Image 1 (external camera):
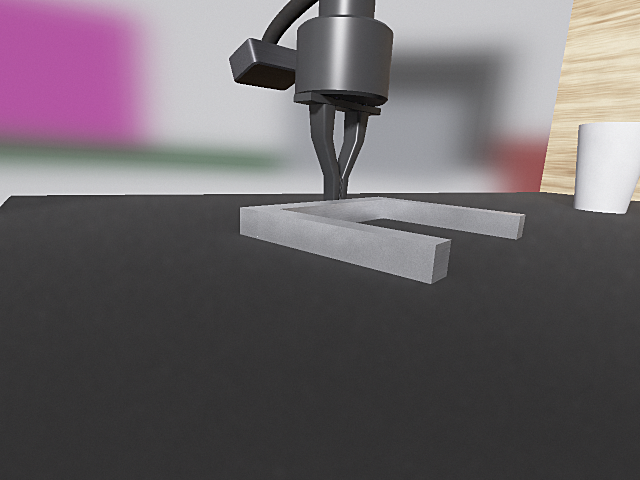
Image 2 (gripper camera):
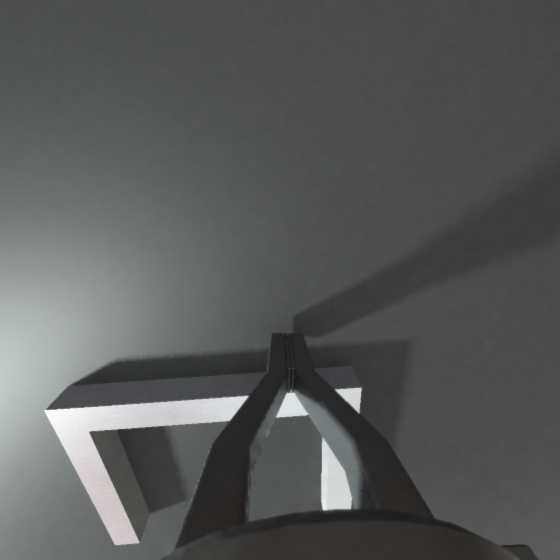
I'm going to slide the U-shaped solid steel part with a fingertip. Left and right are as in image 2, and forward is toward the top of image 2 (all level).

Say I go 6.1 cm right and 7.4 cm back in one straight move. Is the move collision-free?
No.
